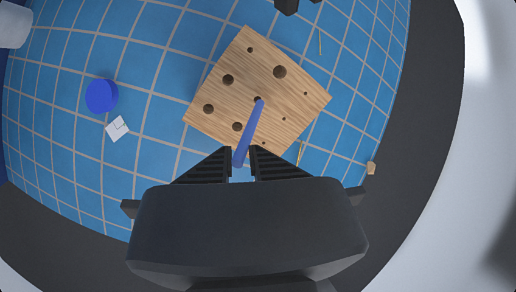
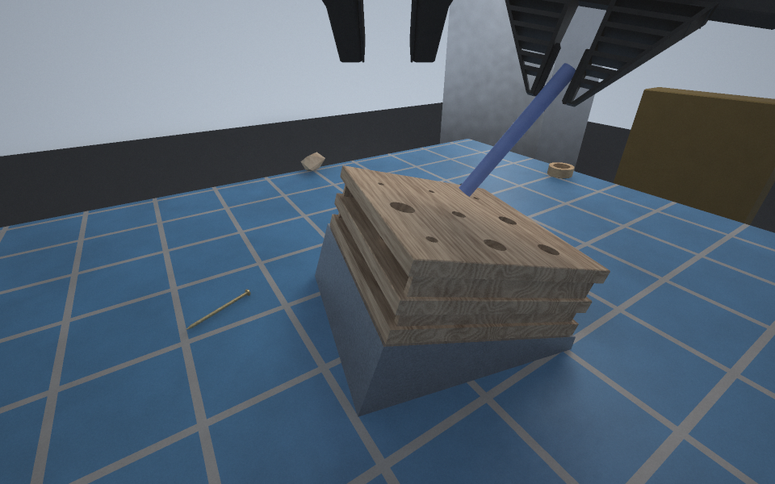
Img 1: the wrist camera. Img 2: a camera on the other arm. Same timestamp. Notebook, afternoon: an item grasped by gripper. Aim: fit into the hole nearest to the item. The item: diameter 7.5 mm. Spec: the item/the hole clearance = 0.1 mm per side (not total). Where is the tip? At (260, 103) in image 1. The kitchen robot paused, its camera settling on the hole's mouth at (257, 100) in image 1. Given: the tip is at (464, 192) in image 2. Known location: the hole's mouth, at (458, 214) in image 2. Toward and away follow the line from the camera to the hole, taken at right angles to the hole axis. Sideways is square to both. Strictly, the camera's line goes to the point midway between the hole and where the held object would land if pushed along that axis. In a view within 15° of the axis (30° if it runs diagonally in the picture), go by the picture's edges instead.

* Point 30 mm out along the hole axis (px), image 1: (261, 110)
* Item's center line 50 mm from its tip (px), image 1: (246, 139)
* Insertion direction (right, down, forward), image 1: [-0.11, -0.51, 0.85]
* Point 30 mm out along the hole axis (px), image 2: (478, 160)
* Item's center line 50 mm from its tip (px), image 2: (534, 110)
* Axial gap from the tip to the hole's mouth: 12.5 mm
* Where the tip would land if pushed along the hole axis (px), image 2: (456, 213)
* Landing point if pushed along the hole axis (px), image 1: (258, 99)
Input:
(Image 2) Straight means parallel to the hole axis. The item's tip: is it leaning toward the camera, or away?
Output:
toward
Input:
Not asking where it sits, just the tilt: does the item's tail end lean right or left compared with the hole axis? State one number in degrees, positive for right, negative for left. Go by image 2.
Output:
21
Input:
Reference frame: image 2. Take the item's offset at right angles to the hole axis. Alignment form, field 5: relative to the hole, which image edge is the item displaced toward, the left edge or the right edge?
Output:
Left edge
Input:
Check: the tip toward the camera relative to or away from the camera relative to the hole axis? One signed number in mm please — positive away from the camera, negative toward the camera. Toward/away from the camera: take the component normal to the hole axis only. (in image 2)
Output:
-0.5
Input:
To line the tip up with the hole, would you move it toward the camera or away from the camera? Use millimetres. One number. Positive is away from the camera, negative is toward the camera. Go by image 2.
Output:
0.5
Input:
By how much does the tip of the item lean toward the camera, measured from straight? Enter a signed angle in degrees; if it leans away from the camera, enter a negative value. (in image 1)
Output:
6°
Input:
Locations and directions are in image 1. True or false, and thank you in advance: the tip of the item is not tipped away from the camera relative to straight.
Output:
True
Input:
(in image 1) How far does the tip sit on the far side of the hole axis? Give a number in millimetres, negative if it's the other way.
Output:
-0.4
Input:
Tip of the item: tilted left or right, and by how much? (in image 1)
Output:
Right by 21°
